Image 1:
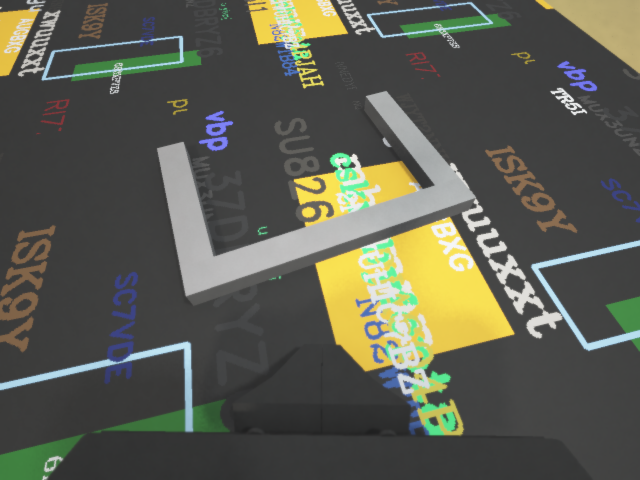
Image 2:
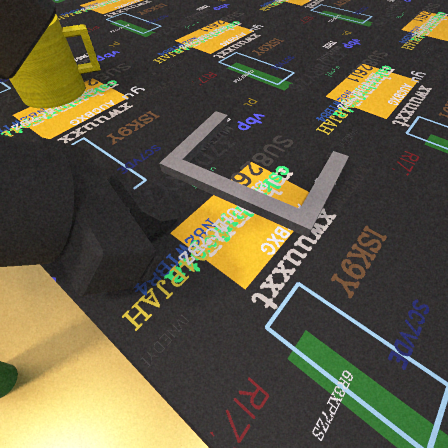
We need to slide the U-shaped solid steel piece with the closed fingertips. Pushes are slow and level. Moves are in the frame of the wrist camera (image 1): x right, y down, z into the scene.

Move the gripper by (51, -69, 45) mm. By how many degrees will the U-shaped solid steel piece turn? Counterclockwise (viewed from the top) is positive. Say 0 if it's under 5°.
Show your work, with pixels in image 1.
The push goes from (322, 348) to (411, 203).
In image 1, it goes mostly up.
The center of mass is at (318, 198).
The push's line passes right of the center of mass.
Pushing up, right of the center of mass, turns it counterclockwise.
Answer: 8

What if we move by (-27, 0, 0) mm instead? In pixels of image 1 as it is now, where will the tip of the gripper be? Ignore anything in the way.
(261, 348)

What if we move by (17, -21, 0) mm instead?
(361, 301)

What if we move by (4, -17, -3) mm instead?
(330, 310)

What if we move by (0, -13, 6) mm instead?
(322, 315)

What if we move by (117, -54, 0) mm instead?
(588, 226)
